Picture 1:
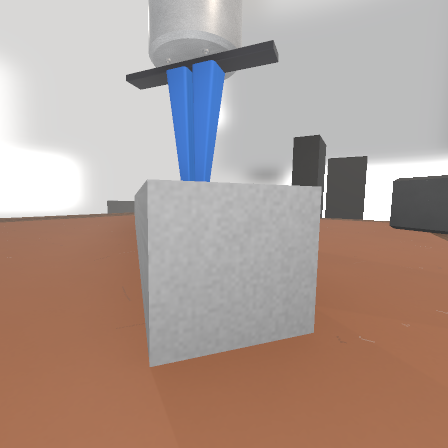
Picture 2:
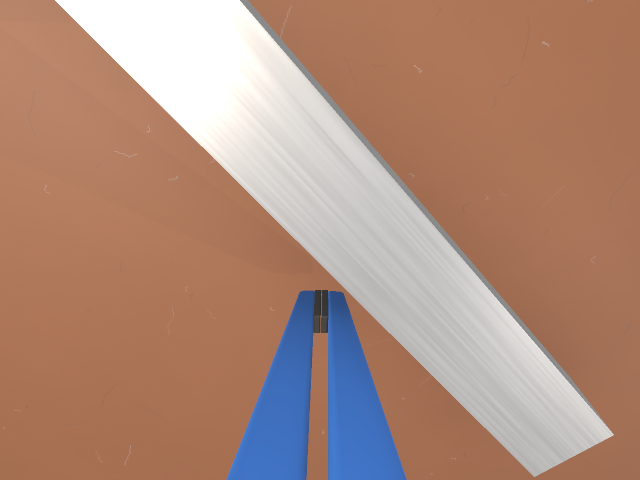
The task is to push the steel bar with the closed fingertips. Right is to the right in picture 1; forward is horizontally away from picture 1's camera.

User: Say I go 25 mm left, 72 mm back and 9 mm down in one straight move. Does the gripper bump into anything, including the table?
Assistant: Yes
